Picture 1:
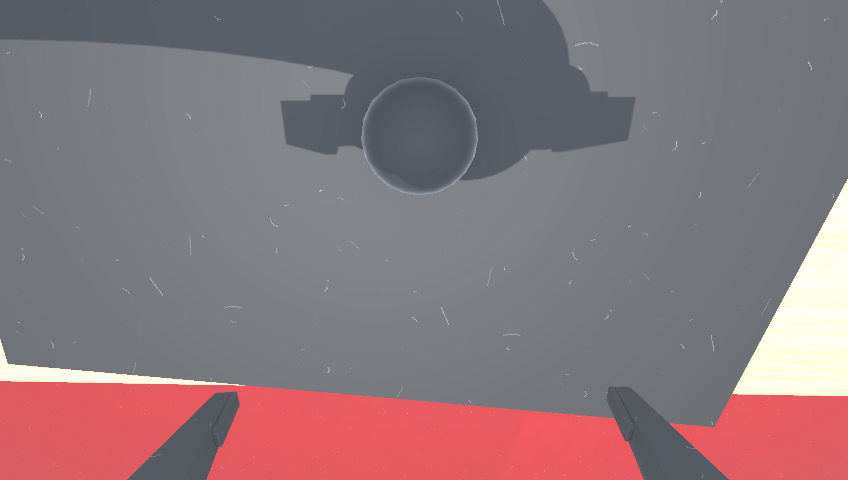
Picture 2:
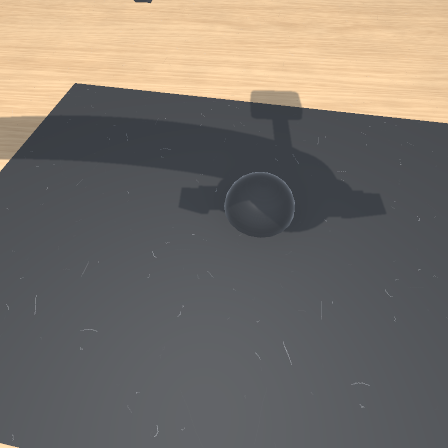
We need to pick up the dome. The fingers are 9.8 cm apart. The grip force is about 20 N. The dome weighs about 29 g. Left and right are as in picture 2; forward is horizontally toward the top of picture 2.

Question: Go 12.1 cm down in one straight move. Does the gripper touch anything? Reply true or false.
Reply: false
